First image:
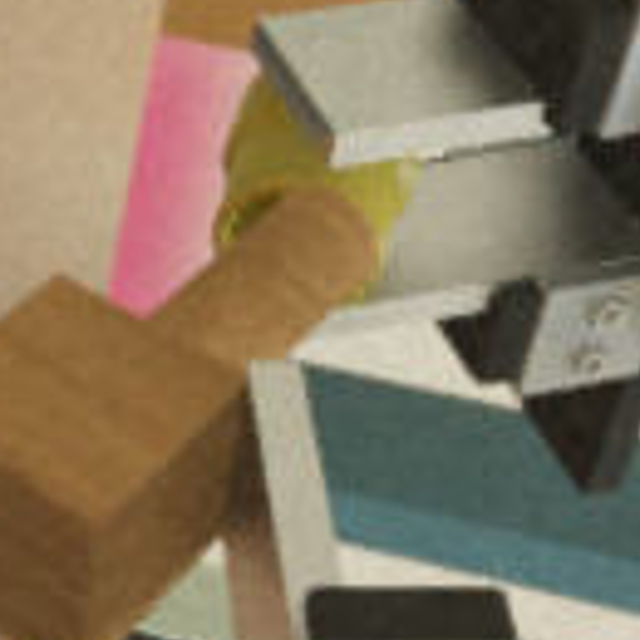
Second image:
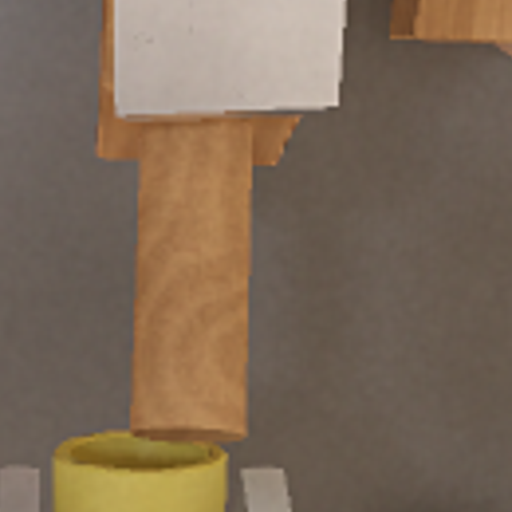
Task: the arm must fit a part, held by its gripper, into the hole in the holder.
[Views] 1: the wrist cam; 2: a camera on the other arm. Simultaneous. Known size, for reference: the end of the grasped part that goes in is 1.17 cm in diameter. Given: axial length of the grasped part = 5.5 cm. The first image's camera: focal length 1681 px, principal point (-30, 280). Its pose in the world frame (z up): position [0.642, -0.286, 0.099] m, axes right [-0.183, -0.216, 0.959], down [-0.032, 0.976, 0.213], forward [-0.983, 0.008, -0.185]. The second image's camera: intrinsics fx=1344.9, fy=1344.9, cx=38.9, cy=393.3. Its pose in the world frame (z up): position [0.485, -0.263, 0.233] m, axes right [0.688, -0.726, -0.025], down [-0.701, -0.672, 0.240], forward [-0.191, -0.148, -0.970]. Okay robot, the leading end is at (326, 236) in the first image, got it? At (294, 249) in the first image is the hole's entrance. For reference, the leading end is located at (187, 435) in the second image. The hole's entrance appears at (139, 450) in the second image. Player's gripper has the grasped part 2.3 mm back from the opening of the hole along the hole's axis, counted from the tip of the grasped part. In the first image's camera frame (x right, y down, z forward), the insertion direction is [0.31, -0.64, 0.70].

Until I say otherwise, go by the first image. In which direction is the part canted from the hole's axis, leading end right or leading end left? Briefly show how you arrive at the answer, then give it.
Leading end at (326, 236)
50 mm back along its center line: (23, 514)
If it were straight, that would be at (225, 620)
The difference has a component of 224.1 px left
At about 12.2 px/mm, that's 224.1 / 12.2 = 18.4 mm
Its back end leans asin(18.4 / 50) = 22° that way, so its leading end points right
Answer: right
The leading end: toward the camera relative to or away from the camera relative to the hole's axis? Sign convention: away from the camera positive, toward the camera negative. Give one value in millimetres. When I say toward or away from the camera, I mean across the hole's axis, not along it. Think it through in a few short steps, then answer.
The first image: leading end at (326, 236), hole at (294, 249)
The second image: leading end at (187, 435), hole at (139, 450)
Let g be the gap along the axis, d the offset away from the first image's camera, and s the offset to the right in the first image
s ≈ 2.8 mm
In the first image it looks -2.1 mm out along the axis: 0.65 g + 0.76 d - 0.01 s = -2.1
In the second image it looks 1.6 mm out along the axis: 0.97 g - 0.25 s = 1.6
Solving: g = 2.4 mm, d = -4.8 mm
Answer: -4.8
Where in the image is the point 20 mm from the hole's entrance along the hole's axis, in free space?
(258, 379)
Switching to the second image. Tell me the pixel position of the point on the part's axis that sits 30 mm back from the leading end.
(195, 153)
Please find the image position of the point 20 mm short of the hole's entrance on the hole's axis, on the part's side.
(142, 258)
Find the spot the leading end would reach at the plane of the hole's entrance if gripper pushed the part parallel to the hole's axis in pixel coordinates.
(186, 457)
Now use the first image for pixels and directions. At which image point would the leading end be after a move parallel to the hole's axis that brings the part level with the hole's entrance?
(330, 222)
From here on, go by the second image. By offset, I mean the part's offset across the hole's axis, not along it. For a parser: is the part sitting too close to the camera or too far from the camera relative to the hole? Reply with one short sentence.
It is too close to the camera.
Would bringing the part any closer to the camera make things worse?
Yes
